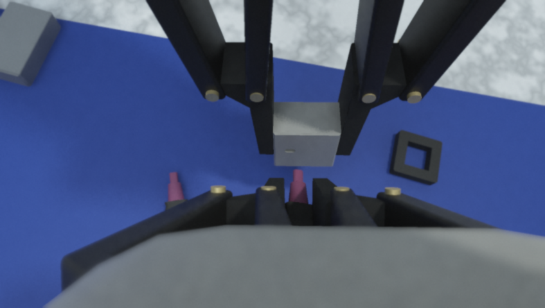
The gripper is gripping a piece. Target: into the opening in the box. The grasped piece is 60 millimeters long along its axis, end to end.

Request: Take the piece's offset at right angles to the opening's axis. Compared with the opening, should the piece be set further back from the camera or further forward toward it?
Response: Further forward
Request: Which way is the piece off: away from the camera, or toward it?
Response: away
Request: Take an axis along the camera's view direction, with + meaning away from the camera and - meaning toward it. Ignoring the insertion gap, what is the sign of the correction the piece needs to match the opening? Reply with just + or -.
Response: -
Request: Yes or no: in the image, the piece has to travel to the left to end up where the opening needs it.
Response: Yes
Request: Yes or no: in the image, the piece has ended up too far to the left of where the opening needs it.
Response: No
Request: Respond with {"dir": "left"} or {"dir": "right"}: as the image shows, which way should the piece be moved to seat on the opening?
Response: {"dir": "left"}
